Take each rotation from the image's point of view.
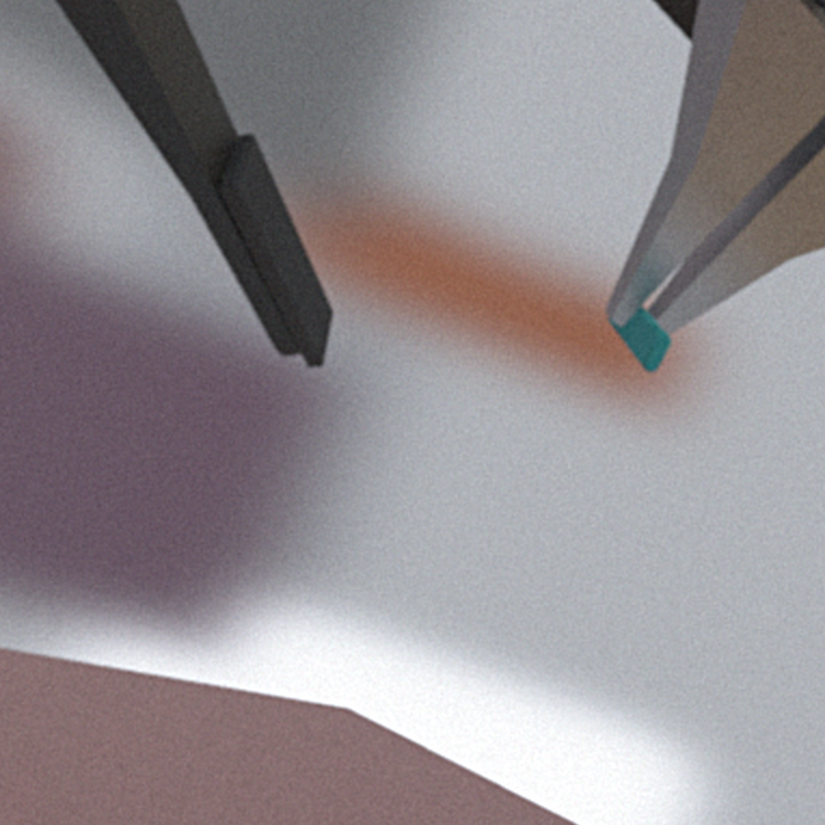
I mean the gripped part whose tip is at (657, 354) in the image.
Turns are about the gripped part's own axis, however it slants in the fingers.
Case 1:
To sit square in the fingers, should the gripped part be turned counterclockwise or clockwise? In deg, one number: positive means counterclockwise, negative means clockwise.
-15
